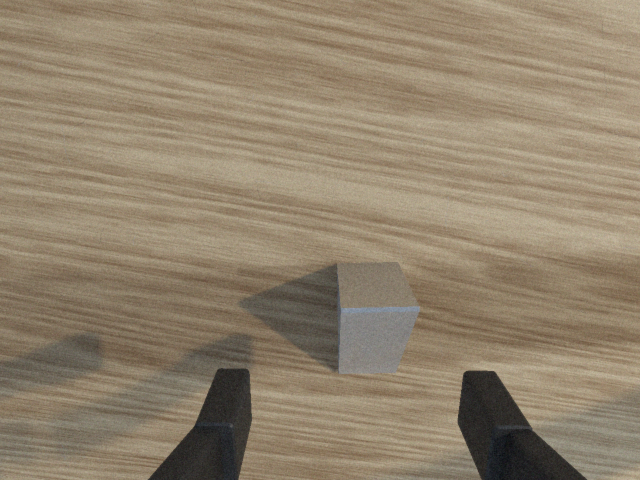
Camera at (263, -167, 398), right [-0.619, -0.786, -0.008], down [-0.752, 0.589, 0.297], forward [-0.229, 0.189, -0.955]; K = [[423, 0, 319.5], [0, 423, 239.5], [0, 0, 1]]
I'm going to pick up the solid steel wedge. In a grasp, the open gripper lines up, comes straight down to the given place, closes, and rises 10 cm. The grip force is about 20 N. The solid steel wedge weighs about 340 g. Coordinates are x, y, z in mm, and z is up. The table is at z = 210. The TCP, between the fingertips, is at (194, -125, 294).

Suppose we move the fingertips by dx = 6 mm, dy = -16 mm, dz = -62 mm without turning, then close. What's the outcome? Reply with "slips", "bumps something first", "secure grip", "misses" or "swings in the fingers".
secure grip

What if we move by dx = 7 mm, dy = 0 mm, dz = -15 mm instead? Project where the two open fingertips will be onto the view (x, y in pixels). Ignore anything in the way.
(243, 349) and (432, 351)

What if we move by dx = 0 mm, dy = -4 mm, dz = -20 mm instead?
(269, 350) and (450, 351)

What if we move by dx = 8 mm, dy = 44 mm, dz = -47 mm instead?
(177, 364) and (324, 366)

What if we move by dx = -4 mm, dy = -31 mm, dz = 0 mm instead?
(342, 348) and (560, 350)

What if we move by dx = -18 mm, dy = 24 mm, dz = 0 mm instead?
(230, 474) and (425, 476)
